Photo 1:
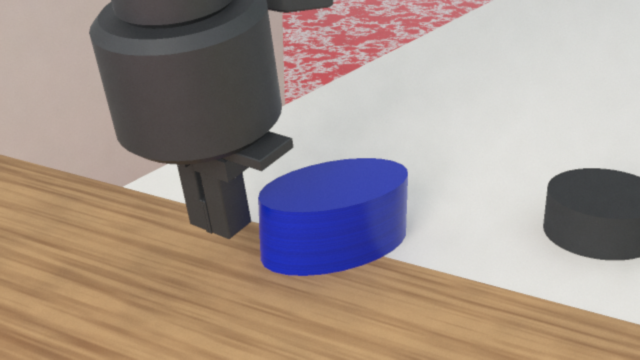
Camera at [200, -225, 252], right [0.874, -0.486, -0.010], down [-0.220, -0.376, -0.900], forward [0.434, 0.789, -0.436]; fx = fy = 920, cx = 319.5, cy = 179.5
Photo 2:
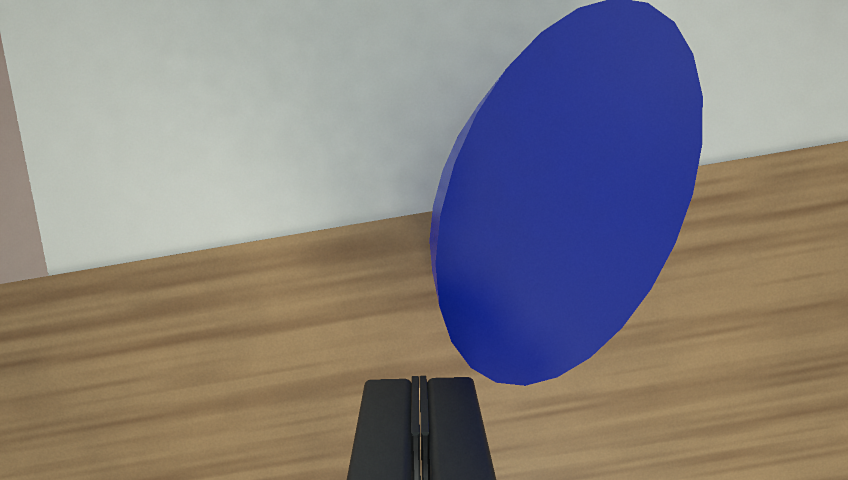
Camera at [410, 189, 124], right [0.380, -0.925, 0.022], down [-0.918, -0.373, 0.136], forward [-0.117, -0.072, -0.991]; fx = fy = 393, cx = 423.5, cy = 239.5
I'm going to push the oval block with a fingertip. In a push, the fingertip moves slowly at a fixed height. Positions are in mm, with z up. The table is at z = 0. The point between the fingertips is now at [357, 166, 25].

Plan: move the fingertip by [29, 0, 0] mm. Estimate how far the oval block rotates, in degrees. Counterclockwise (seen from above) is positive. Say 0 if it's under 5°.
0

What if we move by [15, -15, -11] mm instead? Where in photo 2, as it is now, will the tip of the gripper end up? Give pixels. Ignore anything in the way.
[483, 357]

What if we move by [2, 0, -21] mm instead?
[421, 362]

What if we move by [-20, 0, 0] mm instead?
[391, 468]

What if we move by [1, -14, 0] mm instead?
[467, 417]

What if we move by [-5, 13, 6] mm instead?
[366, 415]
